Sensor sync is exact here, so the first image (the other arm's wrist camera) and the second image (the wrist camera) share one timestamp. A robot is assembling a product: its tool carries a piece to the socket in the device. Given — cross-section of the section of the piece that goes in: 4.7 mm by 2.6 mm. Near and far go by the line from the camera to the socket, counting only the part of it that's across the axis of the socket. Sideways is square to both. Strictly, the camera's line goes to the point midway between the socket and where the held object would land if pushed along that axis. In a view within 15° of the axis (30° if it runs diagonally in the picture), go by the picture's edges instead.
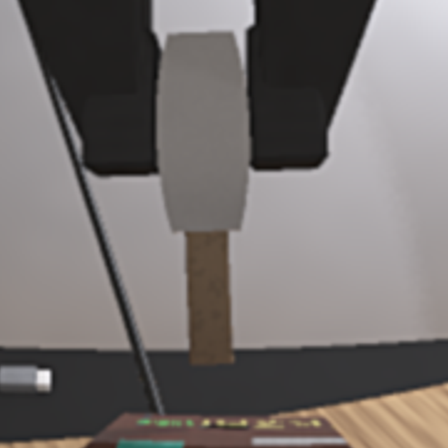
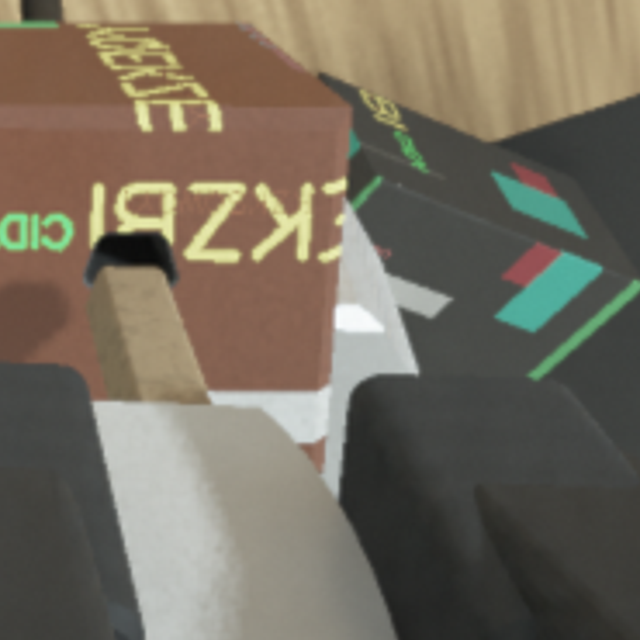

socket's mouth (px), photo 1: (225, 426)
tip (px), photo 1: (211, 362)
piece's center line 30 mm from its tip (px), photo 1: (202, 89)
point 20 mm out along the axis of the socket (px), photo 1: (226, 240)
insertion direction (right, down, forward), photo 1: [-0.01, 0.97, -0.25]
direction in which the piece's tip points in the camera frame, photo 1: [0.04, 0.98, -0.19]
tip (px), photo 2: (129, 288)
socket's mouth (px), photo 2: (131, 261)
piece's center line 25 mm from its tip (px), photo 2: (222, 580)
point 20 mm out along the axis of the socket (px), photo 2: (217, 423)
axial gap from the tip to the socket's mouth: 6.8 mm
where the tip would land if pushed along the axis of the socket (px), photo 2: (106, 243)
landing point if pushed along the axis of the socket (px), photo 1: (211, 424)
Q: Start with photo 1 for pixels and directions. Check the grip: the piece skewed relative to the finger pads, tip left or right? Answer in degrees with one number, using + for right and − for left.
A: 0.0
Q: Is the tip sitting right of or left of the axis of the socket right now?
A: left
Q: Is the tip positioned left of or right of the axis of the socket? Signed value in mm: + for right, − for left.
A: -1.5
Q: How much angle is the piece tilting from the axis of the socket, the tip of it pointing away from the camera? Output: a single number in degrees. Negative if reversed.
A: +3.5
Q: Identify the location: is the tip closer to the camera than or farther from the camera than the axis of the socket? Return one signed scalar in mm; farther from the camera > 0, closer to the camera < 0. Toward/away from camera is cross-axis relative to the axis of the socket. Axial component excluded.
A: +1.1
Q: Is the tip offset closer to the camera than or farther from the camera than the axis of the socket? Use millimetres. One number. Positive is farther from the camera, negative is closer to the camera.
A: +1.1
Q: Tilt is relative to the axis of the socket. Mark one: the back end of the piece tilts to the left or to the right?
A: left
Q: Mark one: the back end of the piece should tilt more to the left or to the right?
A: right
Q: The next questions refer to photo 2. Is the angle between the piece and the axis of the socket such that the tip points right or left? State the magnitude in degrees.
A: right, 4.2°
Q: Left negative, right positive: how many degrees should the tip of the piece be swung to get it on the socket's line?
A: -4.2°
